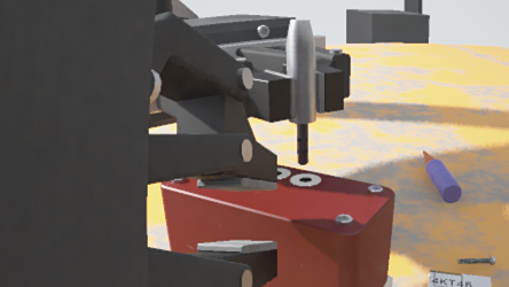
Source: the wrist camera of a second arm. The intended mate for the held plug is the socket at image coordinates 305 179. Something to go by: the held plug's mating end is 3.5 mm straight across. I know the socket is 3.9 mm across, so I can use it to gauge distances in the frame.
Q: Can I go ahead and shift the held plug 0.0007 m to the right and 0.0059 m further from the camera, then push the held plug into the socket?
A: No. That move goes the wrong way. Shift the held plug 0.0007 m to the right and 0.0059 m nearer to the camera. Then guide it straight in.

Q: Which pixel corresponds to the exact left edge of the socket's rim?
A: (299, 179)

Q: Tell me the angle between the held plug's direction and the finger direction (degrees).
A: 90

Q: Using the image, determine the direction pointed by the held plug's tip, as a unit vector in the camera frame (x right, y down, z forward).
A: [0.03, 0.89, 0.46]

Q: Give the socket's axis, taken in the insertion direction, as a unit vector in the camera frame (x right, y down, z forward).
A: [0.03, 0.89, 0.46]

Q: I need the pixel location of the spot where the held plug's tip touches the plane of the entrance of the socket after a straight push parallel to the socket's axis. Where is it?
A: (303, 172)
